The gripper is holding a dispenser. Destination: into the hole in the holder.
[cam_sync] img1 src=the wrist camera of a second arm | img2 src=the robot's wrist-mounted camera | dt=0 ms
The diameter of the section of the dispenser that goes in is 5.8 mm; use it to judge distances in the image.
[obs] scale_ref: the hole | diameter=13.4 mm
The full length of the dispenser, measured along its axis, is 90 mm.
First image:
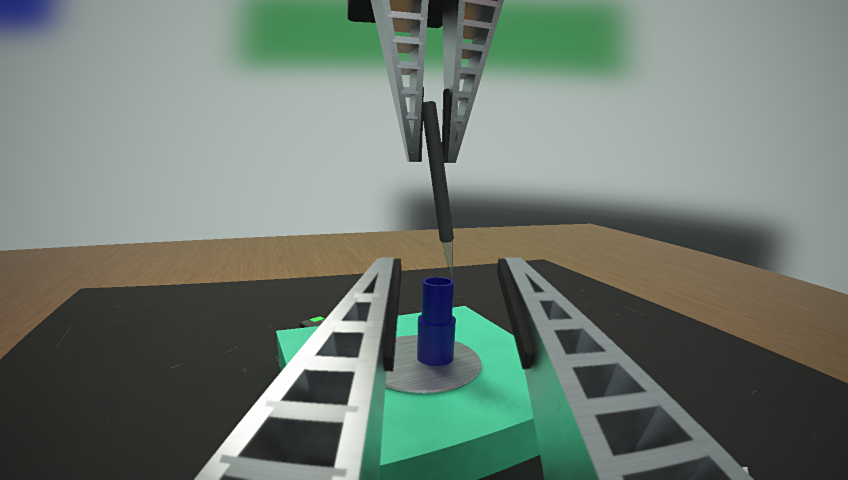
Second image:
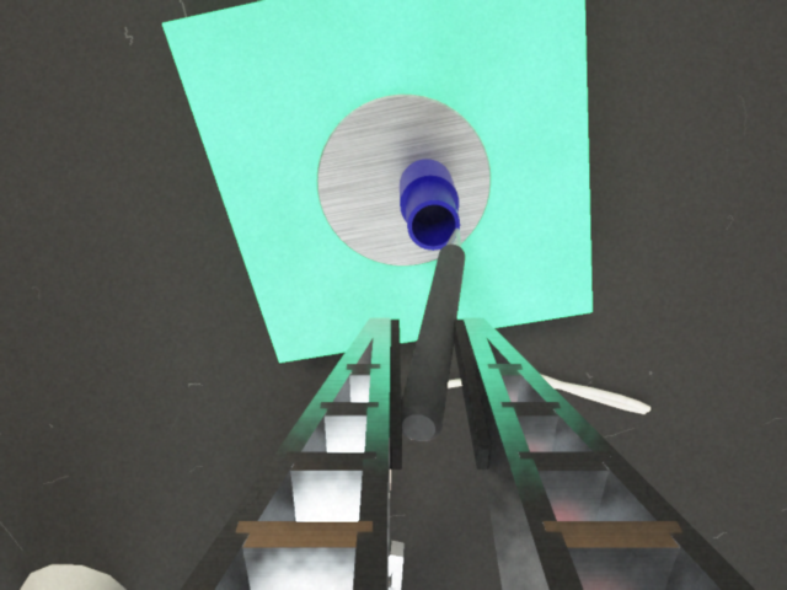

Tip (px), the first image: (451, 277)
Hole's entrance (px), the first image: (438, 281)
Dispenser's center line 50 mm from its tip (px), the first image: (439, 181)
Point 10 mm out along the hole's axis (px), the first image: (438, 262)
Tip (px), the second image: (457, 230)
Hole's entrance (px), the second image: (433, 225)
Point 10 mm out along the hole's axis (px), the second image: (435, 237)
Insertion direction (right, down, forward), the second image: [0.00, -0.46, 0.89]
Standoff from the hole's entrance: 1.7 mm
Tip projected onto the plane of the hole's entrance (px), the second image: (456, 228)
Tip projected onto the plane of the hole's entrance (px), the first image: (451, 281)
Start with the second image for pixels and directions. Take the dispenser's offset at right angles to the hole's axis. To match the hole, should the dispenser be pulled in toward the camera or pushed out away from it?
Pulled in
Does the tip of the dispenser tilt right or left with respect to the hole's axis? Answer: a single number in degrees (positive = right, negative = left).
+10
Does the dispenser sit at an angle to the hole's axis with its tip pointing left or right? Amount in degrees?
Right, 10°
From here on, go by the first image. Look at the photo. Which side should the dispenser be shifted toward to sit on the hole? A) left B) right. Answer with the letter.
A
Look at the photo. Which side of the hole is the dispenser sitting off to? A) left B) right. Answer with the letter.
B
